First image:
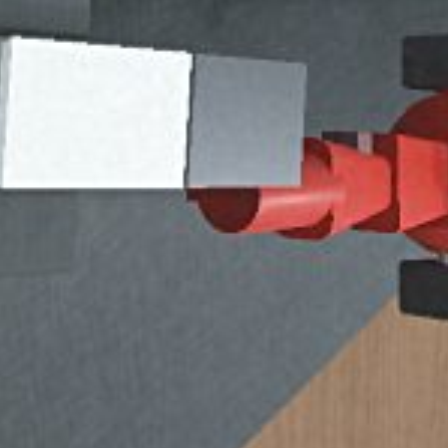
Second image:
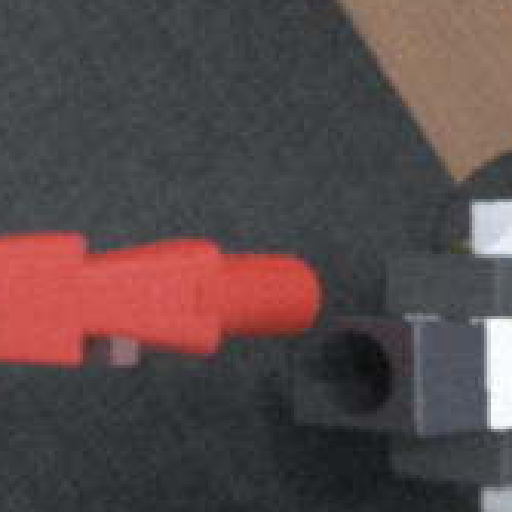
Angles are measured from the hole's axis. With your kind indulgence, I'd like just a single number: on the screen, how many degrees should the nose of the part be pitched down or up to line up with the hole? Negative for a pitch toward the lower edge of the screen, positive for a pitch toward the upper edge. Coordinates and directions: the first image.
+2.0°
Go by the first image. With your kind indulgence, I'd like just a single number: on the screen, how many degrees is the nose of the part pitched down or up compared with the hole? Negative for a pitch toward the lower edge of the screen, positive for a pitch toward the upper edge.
-2.0°
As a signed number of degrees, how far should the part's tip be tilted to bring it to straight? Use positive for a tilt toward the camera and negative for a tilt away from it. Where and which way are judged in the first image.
-8.8°
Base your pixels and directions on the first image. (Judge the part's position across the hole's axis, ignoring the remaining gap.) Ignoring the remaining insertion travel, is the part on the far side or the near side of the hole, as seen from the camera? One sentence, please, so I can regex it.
It is on the far side.
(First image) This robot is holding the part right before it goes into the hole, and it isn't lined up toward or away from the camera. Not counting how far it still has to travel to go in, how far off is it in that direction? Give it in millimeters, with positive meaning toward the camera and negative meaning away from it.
-7 mm
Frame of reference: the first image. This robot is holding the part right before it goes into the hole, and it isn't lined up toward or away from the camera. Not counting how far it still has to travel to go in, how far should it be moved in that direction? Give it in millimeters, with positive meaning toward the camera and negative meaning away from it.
+7 mm
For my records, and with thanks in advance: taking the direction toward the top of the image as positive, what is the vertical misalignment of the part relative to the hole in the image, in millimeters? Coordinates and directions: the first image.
-9 mm
